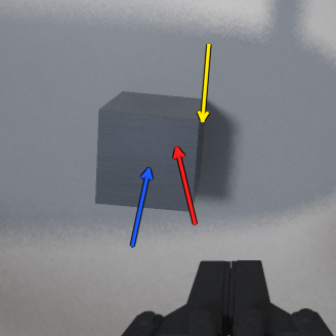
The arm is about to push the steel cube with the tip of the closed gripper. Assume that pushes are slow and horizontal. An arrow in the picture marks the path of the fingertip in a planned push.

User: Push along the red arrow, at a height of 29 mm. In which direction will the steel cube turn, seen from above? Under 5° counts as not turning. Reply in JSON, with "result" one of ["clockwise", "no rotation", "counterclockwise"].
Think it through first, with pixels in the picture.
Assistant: The push goes from [194, 223] to [177, 148].
In the picture, it goes mostly up.
The center of mass is at [154, 147].
The push's line passes right of the center of mass.
Pushing up, right of the center of mass, turns it counterclockwise.
Answer: {"result": "counterclockwise"}
